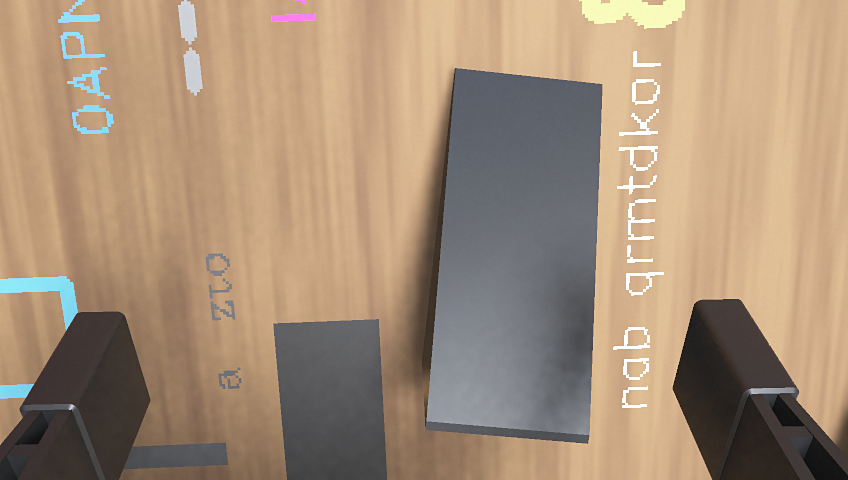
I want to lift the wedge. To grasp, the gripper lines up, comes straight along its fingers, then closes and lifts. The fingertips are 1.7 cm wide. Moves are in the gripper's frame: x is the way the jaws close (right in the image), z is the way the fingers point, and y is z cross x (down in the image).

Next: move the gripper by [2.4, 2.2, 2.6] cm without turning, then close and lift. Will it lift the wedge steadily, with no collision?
Yes.

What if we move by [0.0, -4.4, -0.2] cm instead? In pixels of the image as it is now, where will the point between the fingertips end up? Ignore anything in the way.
[407, 102]

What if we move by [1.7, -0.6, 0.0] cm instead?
[516, 319]
